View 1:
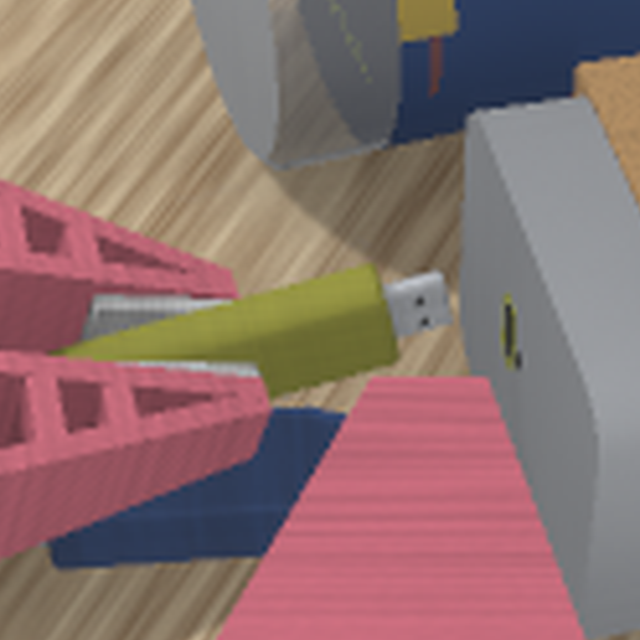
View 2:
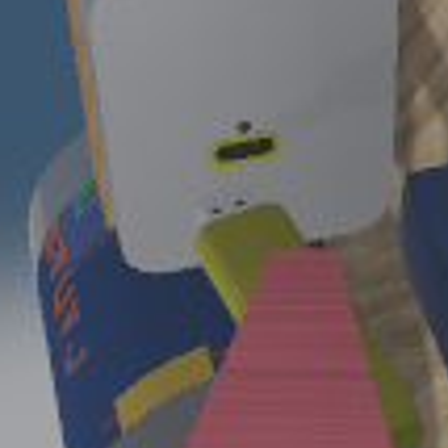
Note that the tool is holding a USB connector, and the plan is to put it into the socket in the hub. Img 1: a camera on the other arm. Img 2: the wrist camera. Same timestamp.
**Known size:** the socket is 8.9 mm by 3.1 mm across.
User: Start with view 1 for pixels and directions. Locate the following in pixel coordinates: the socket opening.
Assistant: (509, 332)

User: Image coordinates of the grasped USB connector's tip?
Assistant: (447, 296)

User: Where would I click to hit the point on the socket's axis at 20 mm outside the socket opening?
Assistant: (340, 362)

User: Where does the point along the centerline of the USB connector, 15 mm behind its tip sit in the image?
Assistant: (320, 331)

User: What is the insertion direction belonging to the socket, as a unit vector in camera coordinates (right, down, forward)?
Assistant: [0.95, -0.17, 0.26]

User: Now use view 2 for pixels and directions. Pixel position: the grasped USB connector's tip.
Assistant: (219, 199)

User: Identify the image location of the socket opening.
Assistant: (245, 149)

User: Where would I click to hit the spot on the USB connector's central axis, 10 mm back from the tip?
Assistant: (248, 243)

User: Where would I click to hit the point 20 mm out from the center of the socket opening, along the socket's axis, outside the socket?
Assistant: (281, 239)

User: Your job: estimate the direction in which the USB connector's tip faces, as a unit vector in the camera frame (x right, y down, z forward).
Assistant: [-0.49, -0.56, 0.67]

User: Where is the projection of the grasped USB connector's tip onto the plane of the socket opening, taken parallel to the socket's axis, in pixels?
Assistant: (208, 168)

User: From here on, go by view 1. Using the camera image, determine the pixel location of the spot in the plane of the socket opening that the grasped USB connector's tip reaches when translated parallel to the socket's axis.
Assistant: (506, 286)

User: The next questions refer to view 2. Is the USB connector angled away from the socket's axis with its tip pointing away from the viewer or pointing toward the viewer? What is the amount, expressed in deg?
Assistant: 3° toward

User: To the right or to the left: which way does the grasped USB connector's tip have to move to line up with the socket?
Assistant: Right

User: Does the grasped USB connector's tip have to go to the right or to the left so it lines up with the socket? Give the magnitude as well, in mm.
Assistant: 6 mm right

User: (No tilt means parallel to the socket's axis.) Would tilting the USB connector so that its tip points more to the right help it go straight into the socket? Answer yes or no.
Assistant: yes

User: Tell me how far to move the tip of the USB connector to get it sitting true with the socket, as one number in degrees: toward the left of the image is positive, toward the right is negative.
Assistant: -9°
